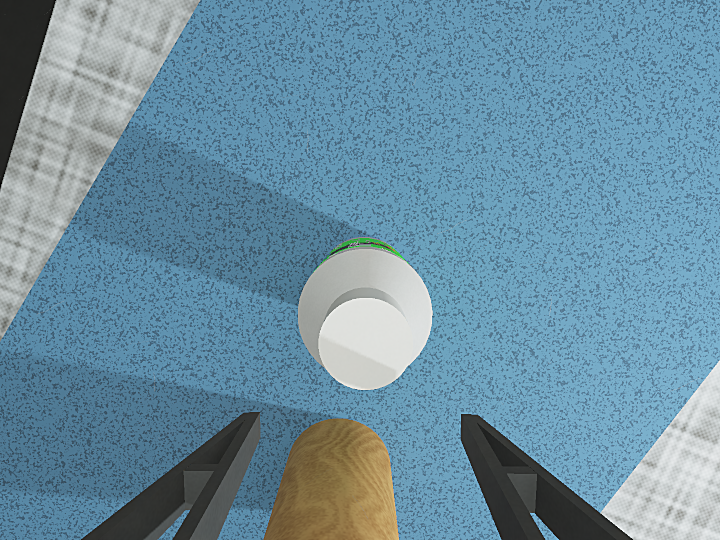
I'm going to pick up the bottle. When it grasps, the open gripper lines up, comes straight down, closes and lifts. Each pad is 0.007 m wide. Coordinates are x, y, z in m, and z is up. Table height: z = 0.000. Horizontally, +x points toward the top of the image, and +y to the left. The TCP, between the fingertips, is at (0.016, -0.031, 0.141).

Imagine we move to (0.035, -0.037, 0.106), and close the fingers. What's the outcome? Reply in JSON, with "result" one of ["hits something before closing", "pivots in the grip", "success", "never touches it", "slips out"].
{"result": "success"}
